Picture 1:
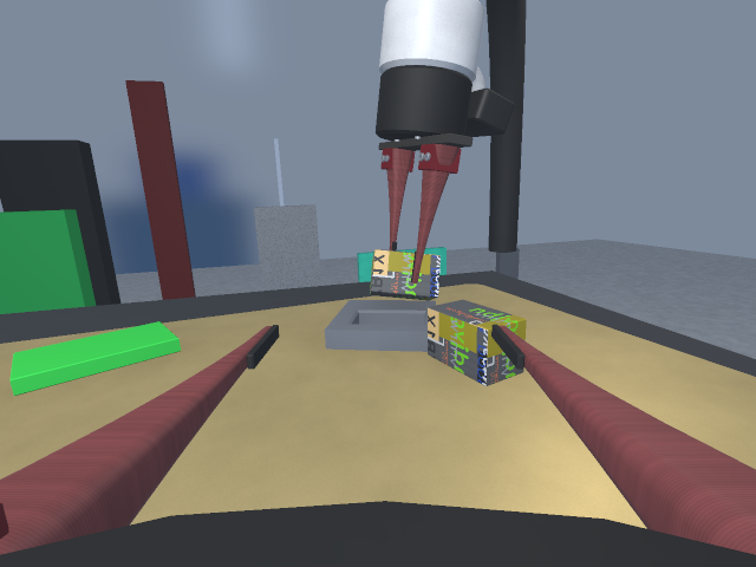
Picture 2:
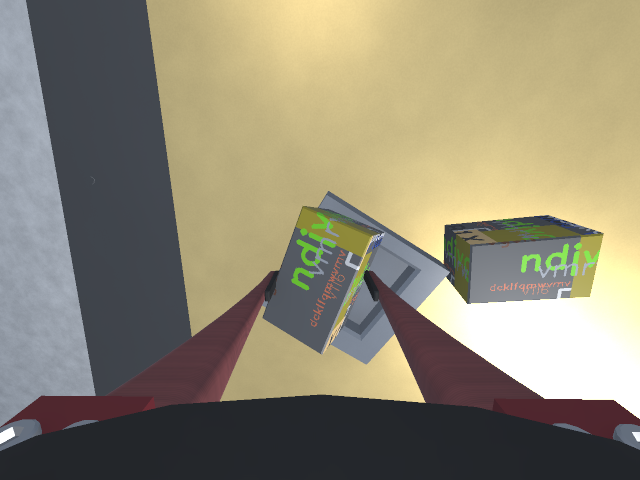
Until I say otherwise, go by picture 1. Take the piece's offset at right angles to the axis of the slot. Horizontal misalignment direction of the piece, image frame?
right

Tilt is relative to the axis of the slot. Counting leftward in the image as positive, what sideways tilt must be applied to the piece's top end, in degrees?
6°

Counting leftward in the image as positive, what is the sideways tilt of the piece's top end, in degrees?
-6°

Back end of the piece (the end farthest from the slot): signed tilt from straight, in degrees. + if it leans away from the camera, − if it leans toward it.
21°

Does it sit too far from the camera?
Yes.
